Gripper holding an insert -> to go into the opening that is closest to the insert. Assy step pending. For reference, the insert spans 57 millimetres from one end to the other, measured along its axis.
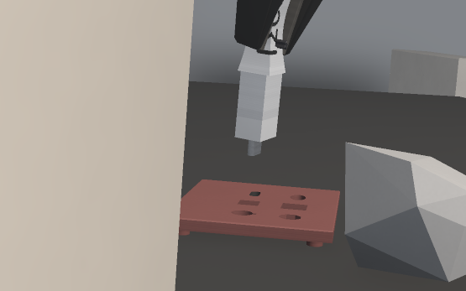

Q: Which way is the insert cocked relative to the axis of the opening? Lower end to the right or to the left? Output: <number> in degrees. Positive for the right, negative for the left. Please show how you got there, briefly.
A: Lower end at (254, 154)
30 mm back along its center line: (262, 67)
If it were straight, that would be at (259, 66)
The difference has a component of 2.4 px to the right
At about 2.99 px/mm, that's 2.4 / 2.99 = 0.8 mm
Its upper end leans asin(0.8 / 30) = 2° that way, so its lower end points to the left
Answer: -2
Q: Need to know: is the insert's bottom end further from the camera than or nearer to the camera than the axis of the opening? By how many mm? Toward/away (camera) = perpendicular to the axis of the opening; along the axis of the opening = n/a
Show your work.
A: Lower end at (254, 154), opening at (255, 193)
Gap along the axis ≈ 14.8 mm
Pushed straight in, it lands at (251, 196)
Its miss has a component of 2.7 px nearer to the camera
Scale that way ≈ 0.6 px/mm
Offset = 2.7 / 0.6 = 4.5 mm
Answer: nearer, 4.5 mm
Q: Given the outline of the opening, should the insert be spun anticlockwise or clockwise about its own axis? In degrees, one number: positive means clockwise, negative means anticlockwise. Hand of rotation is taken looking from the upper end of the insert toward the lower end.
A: -19
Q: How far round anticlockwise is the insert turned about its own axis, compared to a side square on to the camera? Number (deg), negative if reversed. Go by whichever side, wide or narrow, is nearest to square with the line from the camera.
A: -25
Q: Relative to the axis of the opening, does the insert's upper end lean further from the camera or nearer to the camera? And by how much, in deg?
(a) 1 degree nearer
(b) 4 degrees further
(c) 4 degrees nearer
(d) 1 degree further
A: c
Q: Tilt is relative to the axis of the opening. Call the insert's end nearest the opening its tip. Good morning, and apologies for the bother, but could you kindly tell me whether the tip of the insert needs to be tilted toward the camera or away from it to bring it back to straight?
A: Toward
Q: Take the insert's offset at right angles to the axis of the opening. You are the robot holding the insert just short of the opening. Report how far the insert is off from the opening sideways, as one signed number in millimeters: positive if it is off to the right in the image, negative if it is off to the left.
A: -1.3 mm
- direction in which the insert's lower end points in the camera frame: [-0.11, 0.97, 0.20]
